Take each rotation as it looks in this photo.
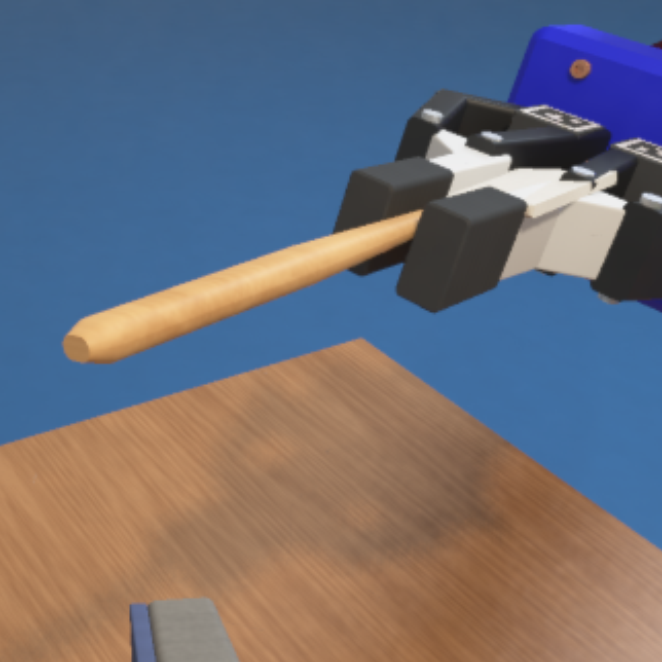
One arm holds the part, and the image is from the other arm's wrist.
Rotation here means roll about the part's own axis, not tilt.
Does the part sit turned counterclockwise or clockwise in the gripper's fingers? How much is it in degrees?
19° counterclockwise

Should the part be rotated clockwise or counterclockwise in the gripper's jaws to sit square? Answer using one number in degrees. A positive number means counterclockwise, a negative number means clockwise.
-19
